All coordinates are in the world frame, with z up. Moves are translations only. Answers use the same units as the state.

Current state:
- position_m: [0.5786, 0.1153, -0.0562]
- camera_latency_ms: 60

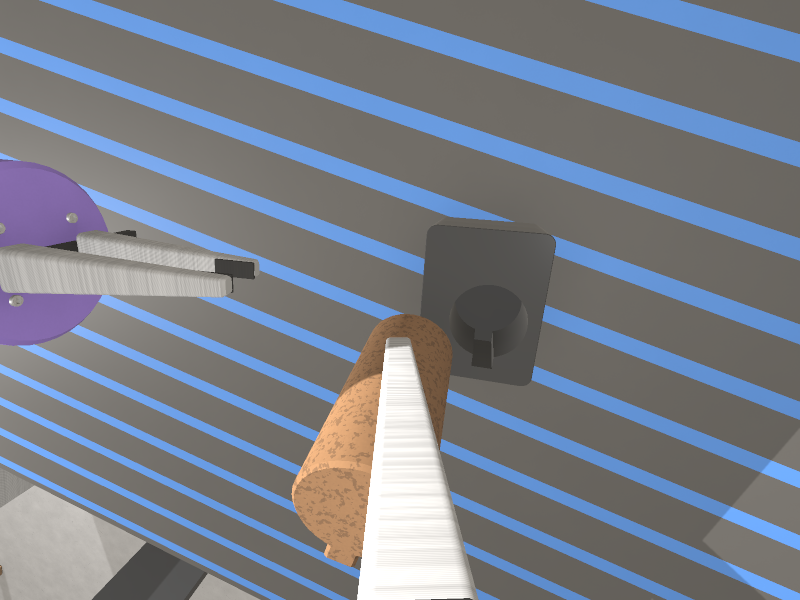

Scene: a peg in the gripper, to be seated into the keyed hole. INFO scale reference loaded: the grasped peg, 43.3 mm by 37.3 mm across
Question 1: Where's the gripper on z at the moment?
-0.0562
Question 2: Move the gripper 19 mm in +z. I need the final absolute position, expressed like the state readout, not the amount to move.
[0.5786, 0.1153, -0.0372]
